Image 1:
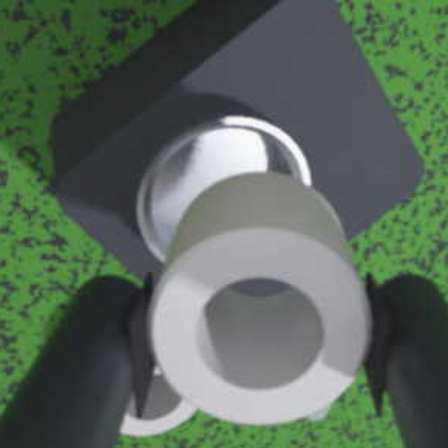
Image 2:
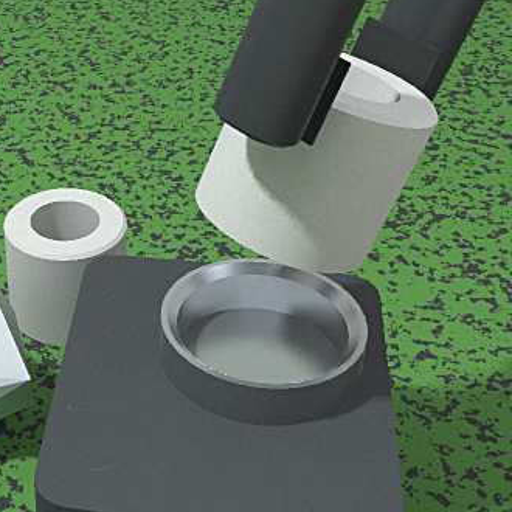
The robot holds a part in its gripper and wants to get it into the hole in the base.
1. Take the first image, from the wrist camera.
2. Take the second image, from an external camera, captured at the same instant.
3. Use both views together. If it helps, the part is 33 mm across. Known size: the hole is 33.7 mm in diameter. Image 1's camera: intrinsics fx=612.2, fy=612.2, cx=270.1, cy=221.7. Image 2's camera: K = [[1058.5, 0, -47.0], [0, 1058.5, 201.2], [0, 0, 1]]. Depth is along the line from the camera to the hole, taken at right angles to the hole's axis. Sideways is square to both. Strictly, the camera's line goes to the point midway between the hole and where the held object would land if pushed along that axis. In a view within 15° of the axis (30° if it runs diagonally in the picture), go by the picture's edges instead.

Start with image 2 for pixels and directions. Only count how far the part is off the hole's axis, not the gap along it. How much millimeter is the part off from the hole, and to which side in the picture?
1.3 mm to the right

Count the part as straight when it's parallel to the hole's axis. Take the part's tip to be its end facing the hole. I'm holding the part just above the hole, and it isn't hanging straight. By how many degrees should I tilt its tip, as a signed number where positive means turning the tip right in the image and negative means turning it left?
17.3°

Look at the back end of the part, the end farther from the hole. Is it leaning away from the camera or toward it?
Away

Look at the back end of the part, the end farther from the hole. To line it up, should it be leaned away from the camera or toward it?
Toward it

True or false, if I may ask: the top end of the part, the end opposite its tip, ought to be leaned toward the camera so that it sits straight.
True
